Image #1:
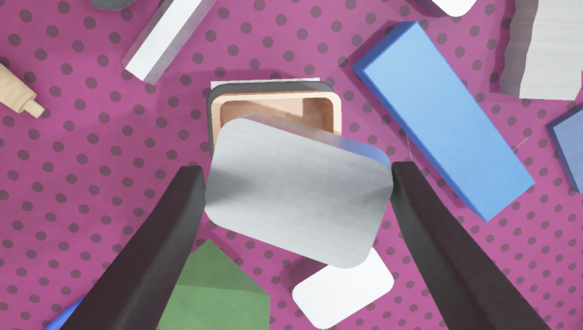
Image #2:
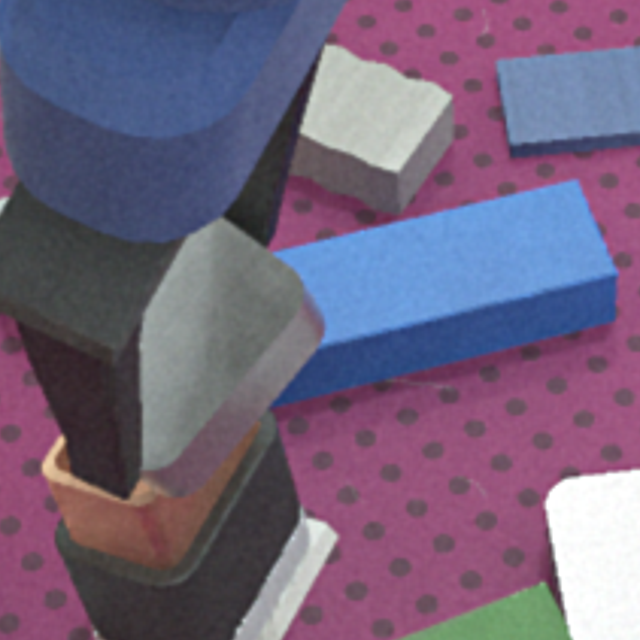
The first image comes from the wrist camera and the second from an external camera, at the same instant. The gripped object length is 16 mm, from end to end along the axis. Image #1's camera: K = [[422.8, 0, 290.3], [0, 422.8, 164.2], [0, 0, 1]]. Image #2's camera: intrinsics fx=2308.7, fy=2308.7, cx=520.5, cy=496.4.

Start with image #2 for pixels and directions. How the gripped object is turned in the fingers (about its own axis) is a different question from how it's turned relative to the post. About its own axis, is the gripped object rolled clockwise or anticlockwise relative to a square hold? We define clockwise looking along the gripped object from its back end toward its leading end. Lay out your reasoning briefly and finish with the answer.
Across its leading end, its midline runs from (122, 466) to (280, 277)
Square in the fingers, that would run from (152, 482) to (250, 262)
So it's rolled about 17° clockwise
So: clockwise
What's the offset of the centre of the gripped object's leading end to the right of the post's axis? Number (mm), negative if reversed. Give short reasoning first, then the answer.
Leading end at (201, 371), post at (141, 412)
Gap along the axis ≈ 10.0 mm
Pushed straight on, it lands at (212, 404)
Its miss has a component of 69.4 px to the right
Scale that way ≈ 5.35 px/mm
Offset = 69.4 / 5.35 = 13.0 mm
So: 13.0
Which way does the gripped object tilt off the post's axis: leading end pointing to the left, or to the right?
right
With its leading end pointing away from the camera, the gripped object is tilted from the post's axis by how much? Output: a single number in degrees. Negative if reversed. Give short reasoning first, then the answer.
Leading end at (201, 371)
10 mm back along its center line: (185, 351)
If it were straight, that would be at (190, 336)
The difference has a component of 10.3 px nearer to the camera
At about 4.17 px/mm, that's 10.3 / 4.17 = 2.5 mm
Its back end leans asin(2.5 / 10) = 14° that way, so its leading end points further from the camera
So: 14
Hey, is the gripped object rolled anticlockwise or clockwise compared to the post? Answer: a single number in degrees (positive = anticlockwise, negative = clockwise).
-18
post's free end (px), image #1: (278, 133)
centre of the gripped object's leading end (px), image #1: (303, 178)
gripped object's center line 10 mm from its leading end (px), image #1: (297, 188)
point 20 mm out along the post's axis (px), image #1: (284, 143)
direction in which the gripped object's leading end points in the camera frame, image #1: [0.19, -0.24, 0.95]
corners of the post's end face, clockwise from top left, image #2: (136, 319), (245, 351), (147, 510), (35, 474)
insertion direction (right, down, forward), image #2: [0.09, 0.58, 0.81]
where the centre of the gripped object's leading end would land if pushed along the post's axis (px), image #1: (299, 170)
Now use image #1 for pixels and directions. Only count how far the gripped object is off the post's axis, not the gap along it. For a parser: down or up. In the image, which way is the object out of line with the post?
down
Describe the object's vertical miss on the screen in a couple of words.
Too far down
